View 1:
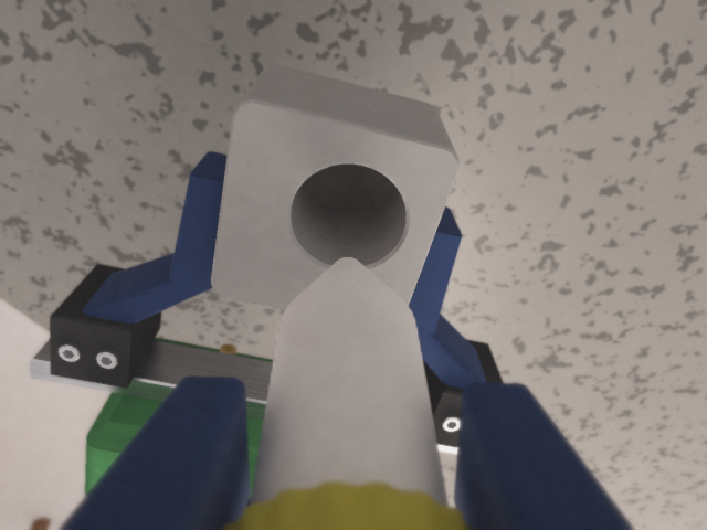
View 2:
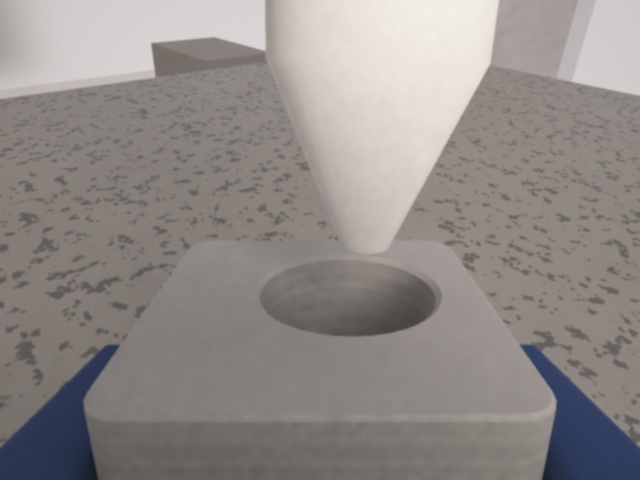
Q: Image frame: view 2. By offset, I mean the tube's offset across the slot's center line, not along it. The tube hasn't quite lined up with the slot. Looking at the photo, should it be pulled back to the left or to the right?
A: It should be pulled back to the left.
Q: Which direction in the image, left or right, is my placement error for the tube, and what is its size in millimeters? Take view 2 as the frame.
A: Right, 1.9 mm
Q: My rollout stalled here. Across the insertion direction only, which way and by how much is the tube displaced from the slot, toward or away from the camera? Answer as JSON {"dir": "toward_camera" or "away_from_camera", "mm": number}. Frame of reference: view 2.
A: {"dir": "toward_camera", "mm": 5.6}
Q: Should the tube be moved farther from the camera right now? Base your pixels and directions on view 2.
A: Yes
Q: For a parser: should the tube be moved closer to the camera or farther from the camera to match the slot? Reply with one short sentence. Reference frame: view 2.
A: It should be moved farther from the camera.
